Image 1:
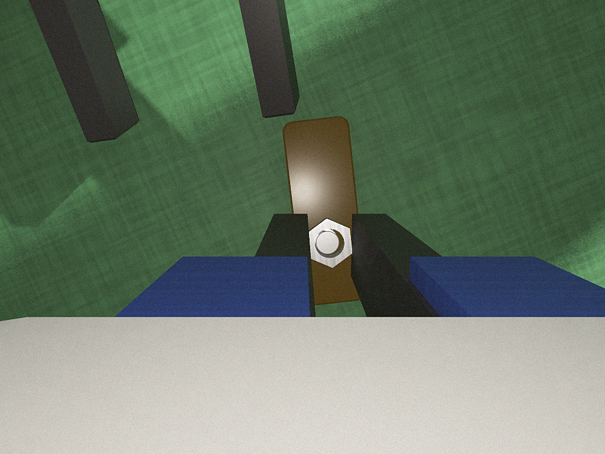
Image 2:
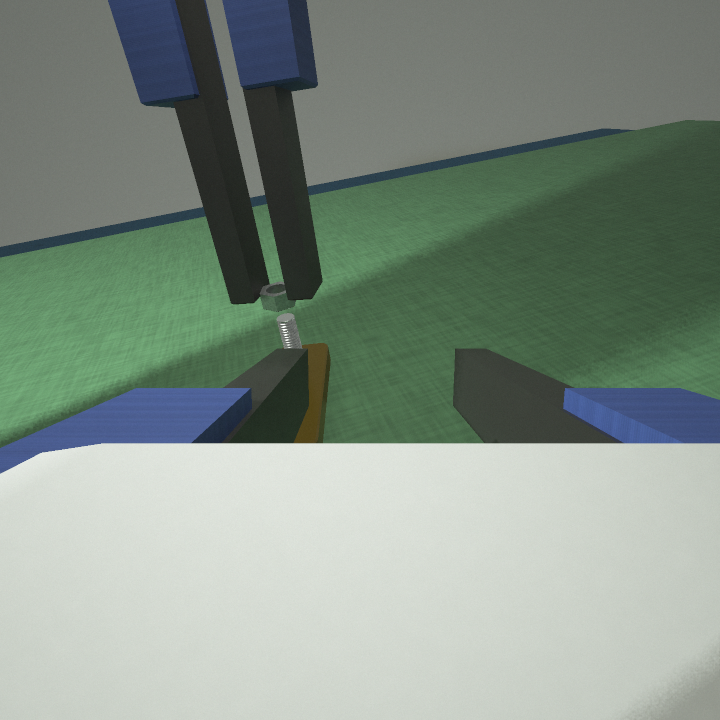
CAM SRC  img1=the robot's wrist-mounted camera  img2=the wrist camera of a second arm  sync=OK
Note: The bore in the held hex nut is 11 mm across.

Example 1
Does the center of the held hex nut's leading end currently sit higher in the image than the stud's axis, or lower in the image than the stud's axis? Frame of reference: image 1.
higher

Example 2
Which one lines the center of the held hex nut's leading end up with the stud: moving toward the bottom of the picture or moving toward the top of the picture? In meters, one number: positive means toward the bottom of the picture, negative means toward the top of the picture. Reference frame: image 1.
0.0017
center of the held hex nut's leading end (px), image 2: (280, 304)
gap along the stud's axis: 0.0087 m
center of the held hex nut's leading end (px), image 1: (329, 240)
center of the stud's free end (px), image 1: (327, 242)
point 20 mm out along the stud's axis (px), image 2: (276, 282)
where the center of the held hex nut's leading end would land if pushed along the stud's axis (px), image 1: (327, 238)
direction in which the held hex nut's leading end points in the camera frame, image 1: [0.03, -0.08, 1.00]
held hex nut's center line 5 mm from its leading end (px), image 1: (329, 242)
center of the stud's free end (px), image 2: (285, 317)
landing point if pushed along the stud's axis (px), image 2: (284, 318)

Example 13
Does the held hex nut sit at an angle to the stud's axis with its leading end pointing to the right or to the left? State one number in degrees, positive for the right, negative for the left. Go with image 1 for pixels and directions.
2
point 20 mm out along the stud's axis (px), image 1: (330, 249)
